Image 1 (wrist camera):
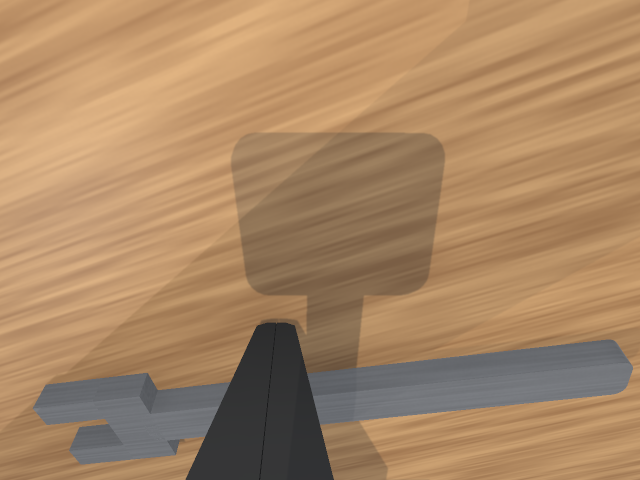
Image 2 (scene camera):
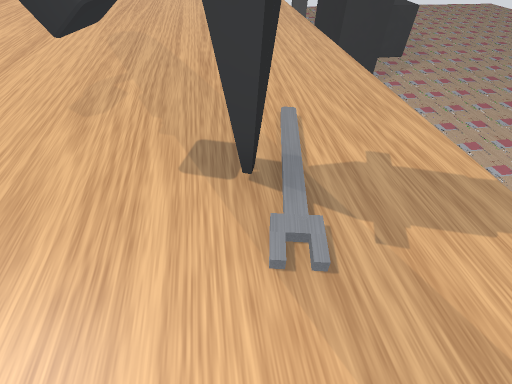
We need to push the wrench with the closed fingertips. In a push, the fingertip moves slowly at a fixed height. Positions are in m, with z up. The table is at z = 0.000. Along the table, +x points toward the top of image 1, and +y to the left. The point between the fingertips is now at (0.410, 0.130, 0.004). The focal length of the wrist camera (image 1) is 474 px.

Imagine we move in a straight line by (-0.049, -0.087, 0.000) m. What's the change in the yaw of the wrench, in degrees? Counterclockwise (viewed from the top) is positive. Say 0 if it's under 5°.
-19

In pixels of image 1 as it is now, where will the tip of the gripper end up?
(549, 431)

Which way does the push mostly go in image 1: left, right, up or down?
right
